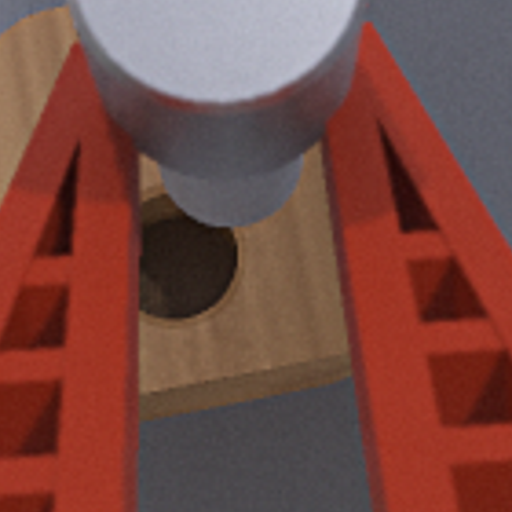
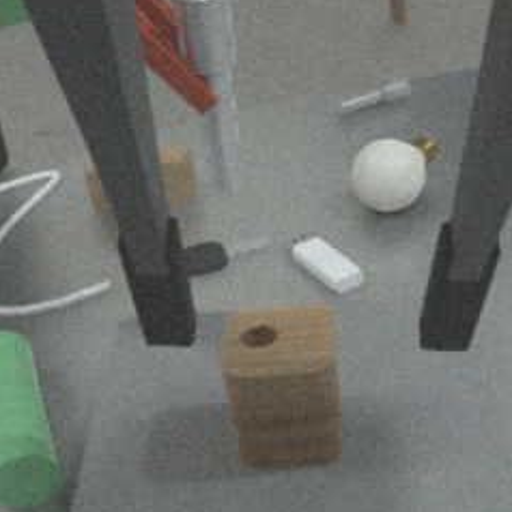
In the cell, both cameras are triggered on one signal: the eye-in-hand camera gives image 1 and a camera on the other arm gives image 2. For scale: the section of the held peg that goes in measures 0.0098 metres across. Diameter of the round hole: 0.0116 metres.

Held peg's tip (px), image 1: [230, 155]
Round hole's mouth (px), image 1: [174, 255]
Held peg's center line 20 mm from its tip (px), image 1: [226, 102]
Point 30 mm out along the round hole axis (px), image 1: [161, 210]
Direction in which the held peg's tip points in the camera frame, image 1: [0.00, 0.20, 0.98]
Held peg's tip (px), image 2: [228, 182]
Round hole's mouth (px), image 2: [258, 334]
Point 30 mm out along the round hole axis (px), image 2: [247, 258]
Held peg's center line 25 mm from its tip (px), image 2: [215, 101]
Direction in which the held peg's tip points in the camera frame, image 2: [0.08, 0.73, 0.68]
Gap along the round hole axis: 59 mm
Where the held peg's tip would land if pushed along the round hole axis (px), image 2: [254, 345]
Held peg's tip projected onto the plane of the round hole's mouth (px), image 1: [237, 257]
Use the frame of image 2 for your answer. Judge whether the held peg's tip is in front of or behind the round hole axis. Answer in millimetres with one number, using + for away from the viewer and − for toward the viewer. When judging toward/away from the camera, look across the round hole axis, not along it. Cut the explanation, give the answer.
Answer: -5
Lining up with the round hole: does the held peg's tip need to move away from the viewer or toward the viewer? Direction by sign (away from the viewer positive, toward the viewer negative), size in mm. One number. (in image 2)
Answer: 5
